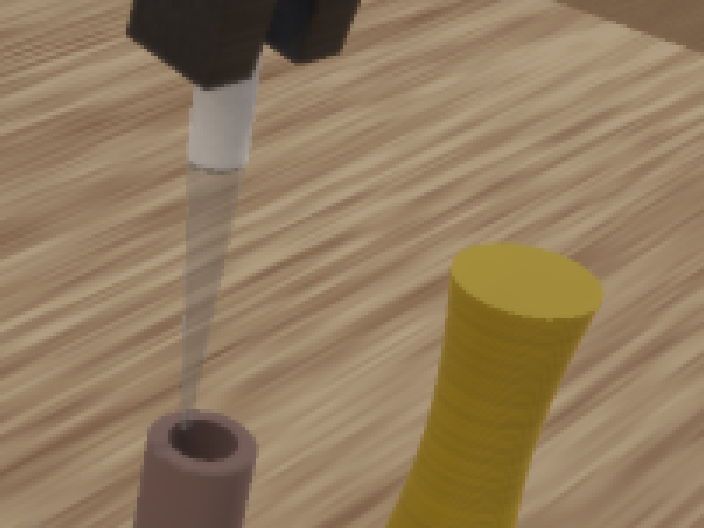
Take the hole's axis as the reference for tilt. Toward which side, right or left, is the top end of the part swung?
left

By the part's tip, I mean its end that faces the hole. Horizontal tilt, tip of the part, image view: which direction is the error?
Right

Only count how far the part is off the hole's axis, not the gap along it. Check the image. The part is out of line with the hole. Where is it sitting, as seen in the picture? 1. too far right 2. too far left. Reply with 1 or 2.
2

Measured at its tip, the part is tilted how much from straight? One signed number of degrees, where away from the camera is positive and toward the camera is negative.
-4°

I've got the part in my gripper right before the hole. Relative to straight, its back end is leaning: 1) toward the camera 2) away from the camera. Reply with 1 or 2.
2

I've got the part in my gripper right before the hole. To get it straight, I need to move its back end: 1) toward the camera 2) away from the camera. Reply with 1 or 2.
1
